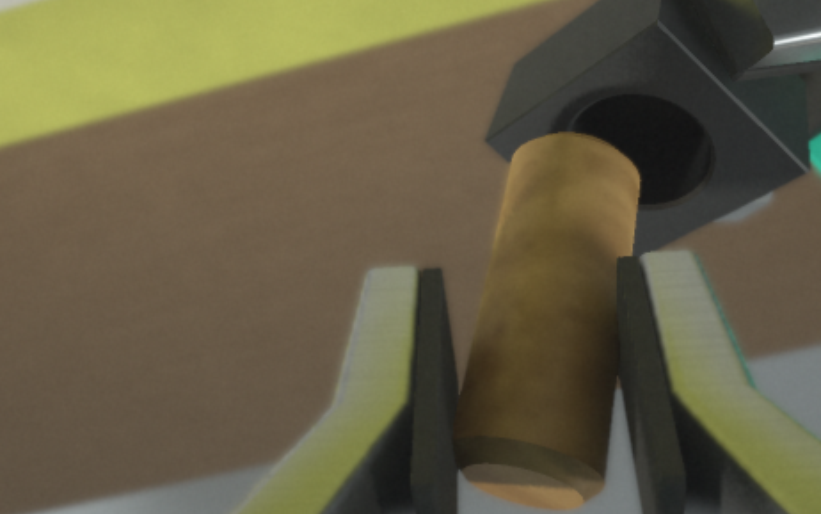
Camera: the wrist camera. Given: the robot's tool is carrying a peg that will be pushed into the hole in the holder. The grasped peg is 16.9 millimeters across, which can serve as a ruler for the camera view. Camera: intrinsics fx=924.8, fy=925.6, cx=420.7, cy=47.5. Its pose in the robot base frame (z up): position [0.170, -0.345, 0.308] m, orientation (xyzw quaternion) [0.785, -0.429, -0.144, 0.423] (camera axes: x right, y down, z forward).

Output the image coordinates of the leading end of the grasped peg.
(576,161)
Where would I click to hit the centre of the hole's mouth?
(637,154)
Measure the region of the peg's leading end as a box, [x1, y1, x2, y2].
[529, 132, 625, 189]
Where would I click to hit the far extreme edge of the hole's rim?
(625,204)
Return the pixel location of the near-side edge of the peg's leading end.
(582,134)
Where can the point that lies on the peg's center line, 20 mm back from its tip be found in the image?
(553,299)
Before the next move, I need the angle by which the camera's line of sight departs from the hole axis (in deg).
39
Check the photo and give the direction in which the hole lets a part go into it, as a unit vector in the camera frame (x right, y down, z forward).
[0.29, -0.53, 0.79]
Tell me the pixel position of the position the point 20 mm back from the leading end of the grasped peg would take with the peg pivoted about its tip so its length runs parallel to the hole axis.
(549,271)
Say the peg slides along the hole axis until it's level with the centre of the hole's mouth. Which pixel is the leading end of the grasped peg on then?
(580,148)
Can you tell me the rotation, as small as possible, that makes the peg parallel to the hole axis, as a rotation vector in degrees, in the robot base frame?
[-11, 9, -6]
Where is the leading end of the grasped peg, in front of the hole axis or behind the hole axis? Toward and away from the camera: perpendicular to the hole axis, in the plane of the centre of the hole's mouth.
Behind
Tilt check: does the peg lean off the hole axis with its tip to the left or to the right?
Left
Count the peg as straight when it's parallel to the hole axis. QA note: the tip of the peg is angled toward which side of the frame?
Left
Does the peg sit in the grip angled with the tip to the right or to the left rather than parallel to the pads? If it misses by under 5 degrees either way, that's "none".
Right
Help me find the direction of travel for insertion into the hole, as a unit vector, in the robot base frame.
[0.00, -0.51, -0.86]
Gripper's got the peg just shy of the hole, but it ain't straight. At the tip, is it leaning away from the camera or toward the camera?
Toward
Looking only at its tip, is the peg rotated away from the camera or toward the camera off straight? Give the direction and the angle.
Toward the camera, 15°
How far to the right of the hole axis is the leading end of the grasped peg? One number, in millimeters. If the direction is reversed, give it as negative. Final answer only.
-8
